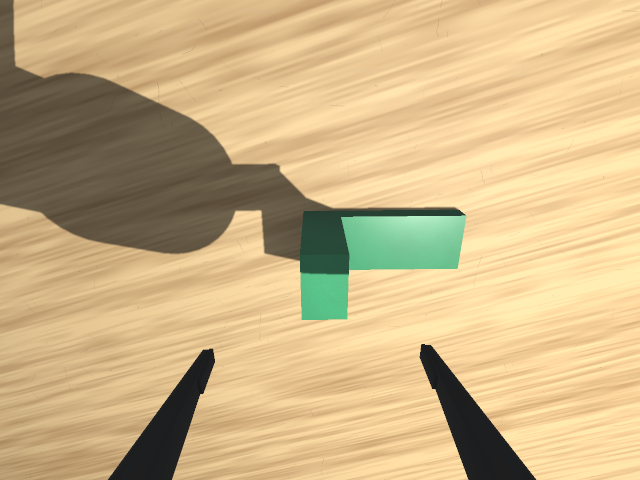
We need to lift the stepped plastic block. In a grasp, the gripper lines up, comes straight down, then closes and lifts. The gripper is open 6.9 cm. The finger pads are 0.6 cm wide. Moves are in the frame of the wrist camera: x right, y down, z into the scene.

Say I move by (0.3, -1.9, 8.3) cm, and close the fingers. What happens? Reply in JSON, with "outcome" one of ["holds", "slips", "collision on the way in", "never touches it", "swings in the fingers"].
{"outcome": "holds"}

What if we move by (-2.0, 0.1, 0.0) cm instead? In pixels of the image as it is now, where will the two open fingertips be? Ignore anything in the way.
(154, 357) and (360, 352)

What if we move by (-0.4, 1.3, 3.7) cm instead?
(230, 356) and (386, 353)

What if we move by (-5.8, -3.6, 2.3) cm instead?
(86, 245) and (259, 242)
